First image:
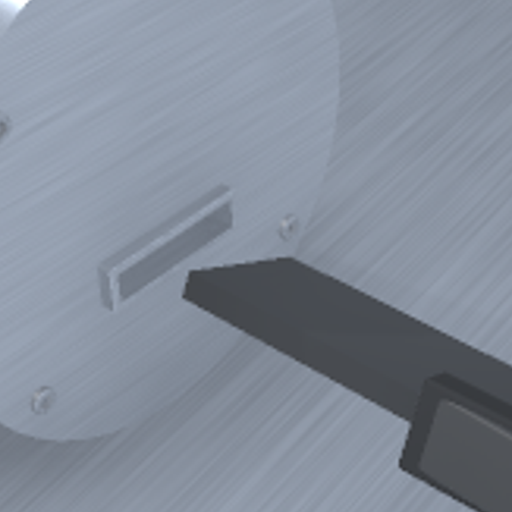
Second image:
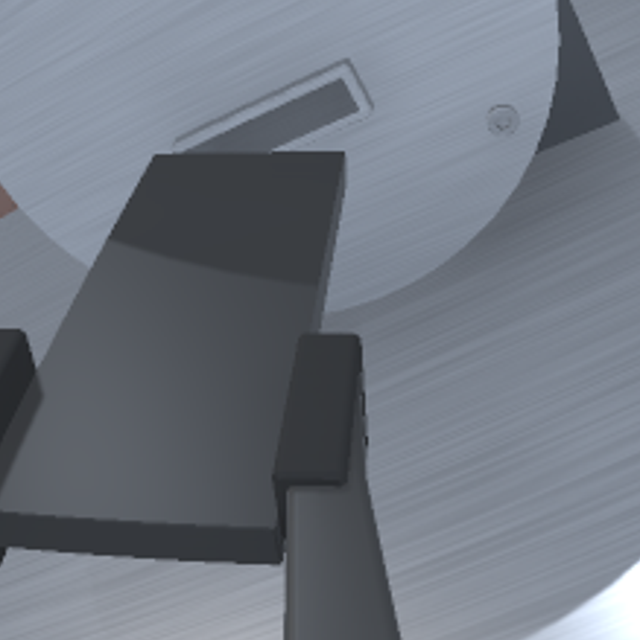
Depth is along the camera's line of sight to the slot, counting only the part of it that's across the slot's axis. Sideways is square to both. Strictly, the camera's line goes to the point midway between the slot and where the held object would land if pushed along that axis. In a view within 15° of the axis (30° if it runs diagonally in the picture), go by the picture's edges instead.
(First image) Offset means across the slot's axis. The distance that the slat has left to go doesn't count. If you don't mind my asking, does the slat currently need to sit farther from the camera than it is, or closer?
farther
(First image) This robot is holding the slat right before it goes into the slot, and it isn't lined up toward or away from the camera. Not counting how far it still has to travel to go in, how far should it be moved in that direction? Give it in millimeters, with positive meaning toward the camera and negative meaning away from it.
-0.9 mm
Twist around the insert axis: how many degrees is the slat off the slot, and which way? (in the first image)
25°, clockwise
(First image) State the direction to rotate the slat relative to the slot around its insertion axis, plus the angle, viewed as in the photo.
counterclockwise, 25°
